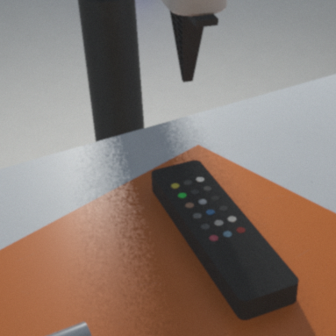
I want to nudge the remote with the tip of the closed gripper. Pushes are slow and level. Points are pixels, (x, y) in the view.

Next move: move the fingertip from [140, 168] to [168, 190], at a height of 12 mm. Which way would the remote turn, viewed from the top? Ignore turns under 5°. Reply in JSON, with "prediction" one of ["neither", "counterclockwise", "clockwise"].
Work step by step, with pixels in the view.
In the view, it goes mostly right.
The center of mass is at [216, 229].
The push's line passes through the center of mass.
Pushing right, through the center of mass, slides it with almost no turn.
Answer: {"prediction": "neither"}
